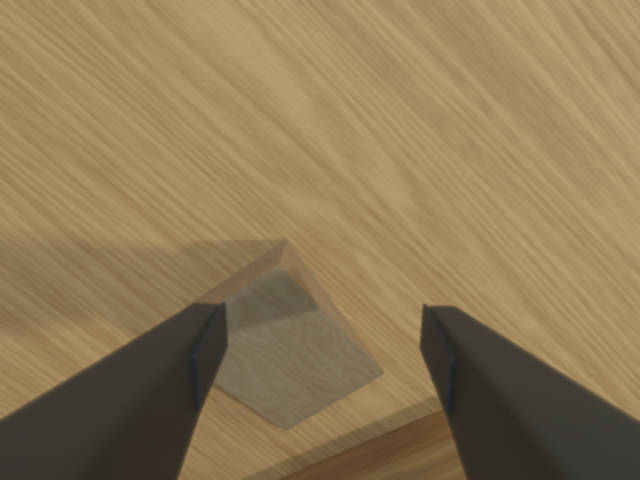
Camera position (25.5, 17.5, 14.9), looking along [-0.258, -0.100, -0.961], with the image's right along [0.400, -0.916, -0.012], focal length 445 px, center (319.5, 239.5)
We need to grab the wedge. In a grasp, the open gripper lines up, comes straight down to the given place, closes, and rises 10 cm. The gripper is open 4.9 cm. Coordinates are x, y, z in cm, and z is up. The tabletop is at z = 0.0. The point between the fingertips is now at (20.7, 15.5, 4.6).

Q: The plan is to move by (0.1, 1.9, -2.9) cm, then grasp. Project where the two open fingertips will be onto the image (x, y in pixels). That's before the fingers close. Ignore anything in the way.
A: (192, 256) and (349, 258)

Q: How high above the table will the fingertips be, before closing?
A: 1.7 cm

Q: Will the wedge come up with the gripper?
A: No.

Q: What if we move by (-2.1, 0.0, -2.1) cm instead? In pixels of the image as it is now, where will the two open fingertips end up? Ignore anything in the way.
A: (218, 349) and (375, 351)

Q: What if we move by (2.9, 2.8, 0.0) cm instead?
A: (155, 173) and (368, 174)

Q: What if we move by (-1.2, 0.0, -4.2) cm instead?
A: (240, 297) and (380, 299)

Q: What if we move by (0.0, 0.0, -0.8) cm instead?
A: (233, 310) and (414, 312)

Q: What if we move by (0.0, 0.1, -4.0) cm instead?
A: (248, 268) and (393, 270)
